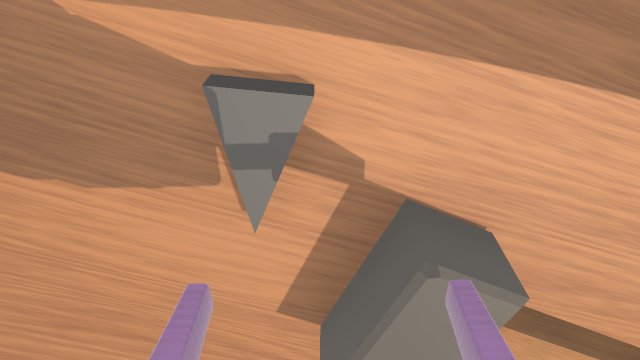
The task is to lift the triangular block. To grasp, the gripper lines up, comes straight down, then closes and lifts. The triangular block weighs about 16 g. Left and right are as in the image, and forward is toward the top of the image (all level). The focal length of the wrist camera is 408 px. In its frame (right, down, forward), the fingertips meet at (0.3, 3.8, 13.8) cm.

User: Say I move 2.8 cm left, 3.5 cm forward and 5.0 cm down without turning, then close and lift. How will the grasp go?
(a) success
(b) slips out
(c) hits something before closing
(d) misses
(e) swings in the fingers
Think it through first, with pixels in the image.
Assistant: Open fingertips: (157, 139) and (356, 135)
Their height above the table: 0.7 cm
Way in: clear.
The fingers overlap it by 0.7 cm from their tips.
Width at the pads: 3.0 cm
Once gripped, the pads press on it about 15° from head-on.
Weight: about 16 g
Center of mass: (259, 137), 0.1 cm horizontally from the middle of where it's gripped
The pads can hold that.
Answer: a
